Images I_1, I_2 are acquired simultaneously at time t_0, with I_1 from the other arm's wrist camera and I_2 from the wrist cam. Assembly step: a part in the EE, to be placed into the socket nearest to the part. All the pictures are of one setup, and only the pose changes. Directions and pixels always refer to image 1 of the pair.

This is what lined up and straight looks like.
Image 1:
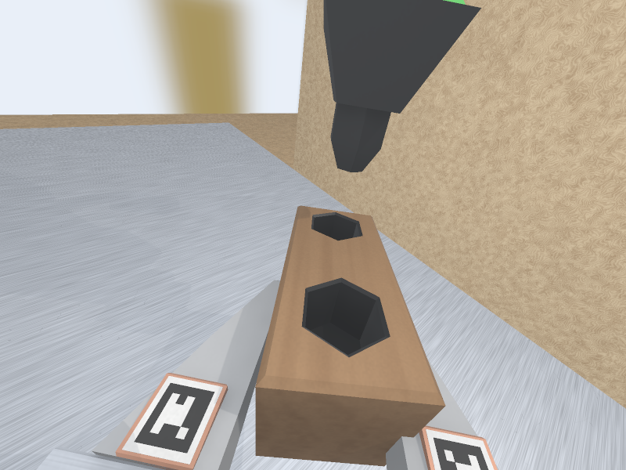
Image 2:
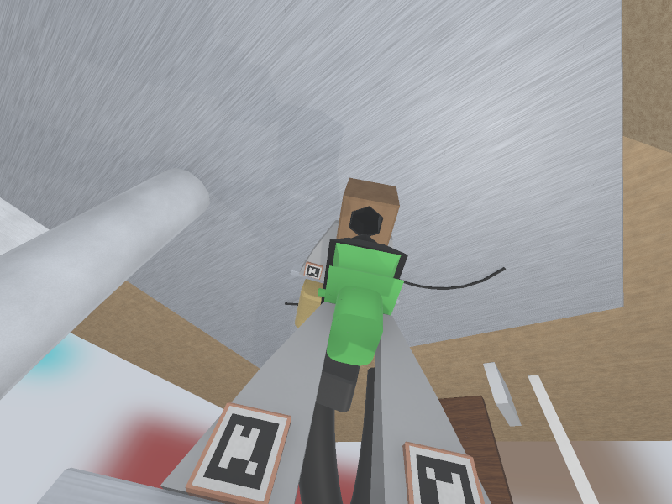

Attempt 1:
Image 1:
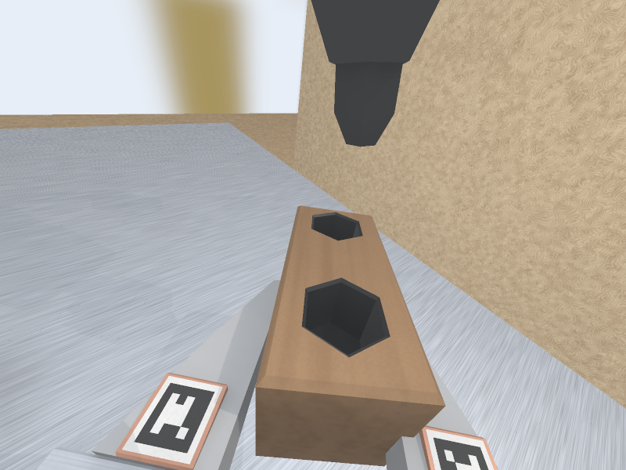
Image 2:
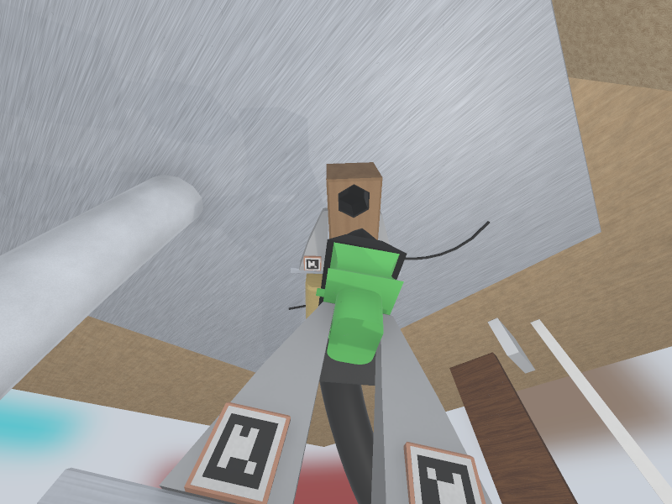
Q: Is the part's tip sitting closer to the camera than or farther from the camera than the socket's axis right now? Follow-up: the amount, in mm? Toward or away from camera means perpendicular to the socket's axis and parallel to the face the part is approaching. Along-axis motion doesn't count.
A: Closer, 7.3 mm
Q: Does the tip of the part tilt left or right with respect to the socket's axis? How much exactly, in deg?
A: Right, 8°
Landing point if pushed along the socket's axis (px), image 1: [339, 233]
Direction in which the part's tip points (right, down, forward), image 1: [0.00, 0.83, 0.56]

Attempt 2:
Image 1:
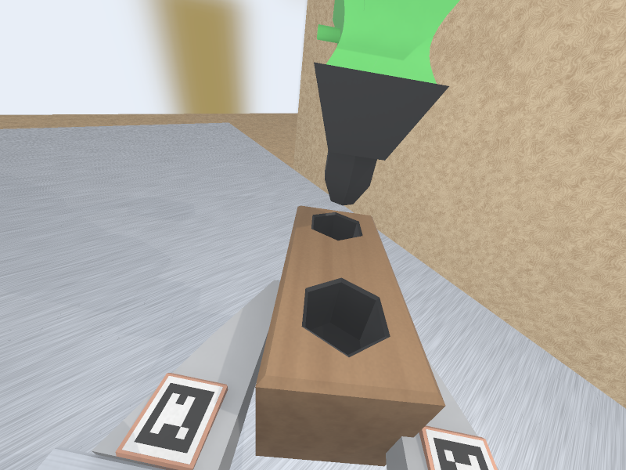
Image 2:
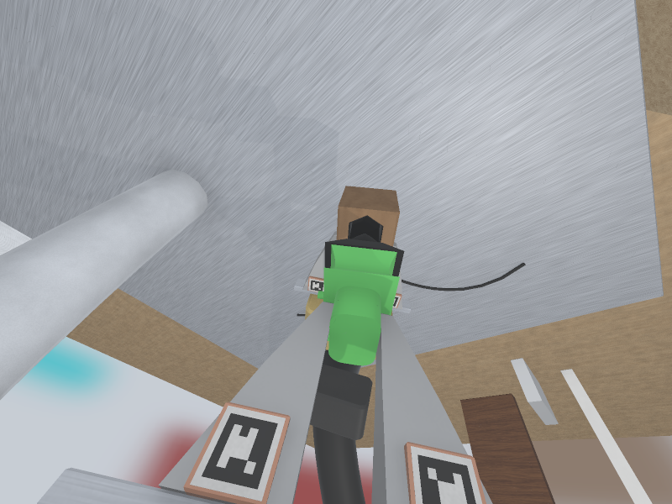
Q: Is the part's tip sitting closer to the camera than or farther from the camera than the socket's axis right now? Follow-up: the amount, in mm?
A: Farther, 0.8 mm
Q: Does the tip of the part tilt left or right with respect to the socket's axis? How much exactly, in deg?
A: 0°
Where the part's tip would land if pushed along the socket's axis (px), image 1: [336, 224]
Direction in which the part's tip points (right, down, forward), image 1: [-0.14, 0.84, 0.53]

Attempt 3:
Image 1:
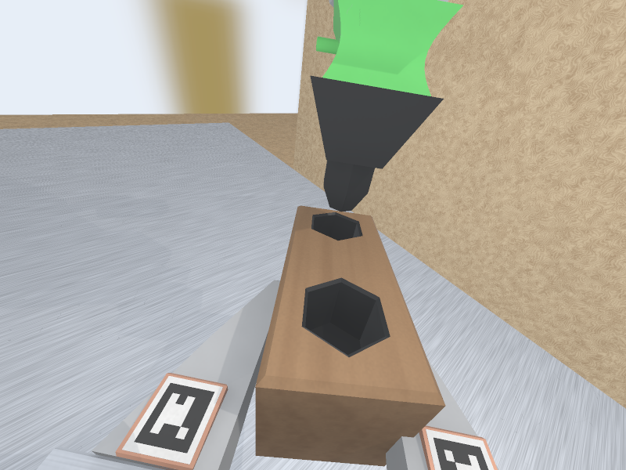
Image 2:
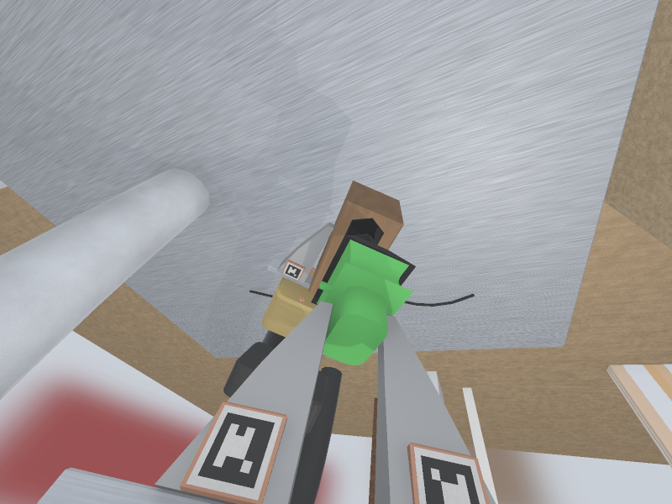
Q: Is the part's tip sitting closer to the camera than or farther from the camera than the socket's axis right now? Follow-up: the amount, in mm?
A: Farther, 0.5 mm
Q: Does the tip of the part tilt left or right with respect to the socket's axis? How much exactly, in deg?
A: 0°
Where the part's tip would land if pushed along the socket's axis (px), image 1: [336, 224]
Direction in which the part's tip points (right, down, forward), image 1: [-0.14, 0.84, 0.53]

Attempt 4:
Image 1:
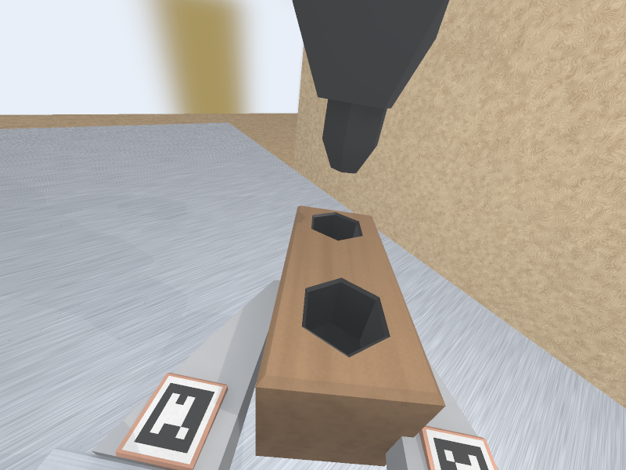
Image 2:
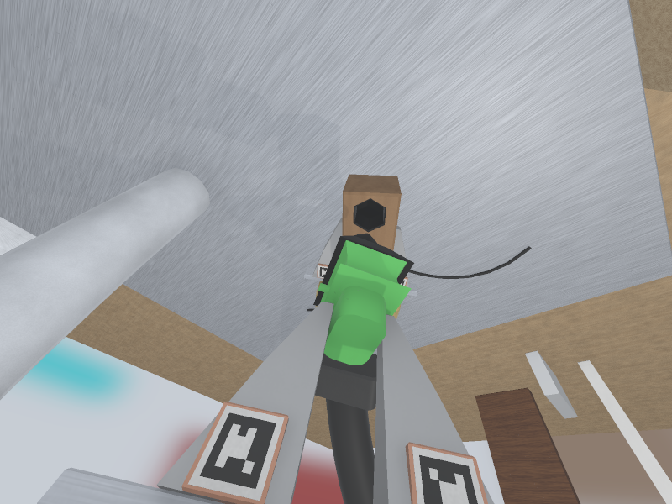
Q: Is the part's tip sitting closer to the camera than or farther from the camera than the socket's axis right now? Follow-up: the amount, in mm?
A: Closer, 5.0 mm
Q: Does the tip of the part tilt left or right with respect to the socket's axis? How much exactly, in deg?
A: 0°
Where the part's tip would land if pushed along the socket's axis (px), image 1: [332, 229]
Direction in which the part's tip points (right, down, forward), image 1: [-0.14, 0.83, 0.53]
